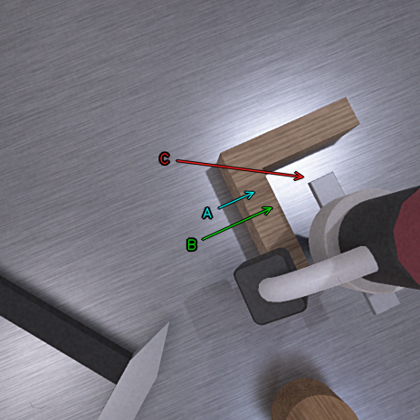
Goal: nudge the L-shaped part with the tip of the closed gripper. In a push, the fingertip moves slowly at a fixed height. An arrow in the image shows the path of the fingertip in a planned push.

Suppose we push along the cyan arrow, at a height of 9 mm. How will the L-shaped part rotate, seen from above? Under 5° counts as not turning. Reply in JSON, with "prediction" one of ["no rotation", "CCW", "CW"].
{"prediction": "no rotation"}
